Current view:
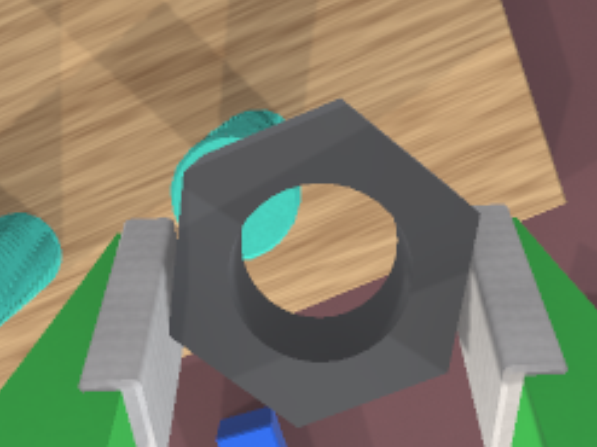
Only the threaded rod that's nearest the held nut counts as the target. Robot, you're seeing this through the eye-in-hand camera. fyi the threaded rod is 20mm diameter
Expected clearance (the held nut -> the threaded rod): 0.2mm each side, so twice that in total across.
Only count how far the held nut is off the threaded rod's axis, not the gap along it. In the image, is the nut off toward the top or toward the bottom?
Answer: Bottom
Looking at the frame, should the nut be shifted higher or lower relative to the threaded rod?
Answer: Higher
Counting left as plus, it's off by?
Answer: -12.3 mm
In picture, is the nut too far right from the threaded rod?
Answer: Yes
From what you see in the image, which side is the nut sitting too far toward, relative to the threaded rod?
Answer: The right
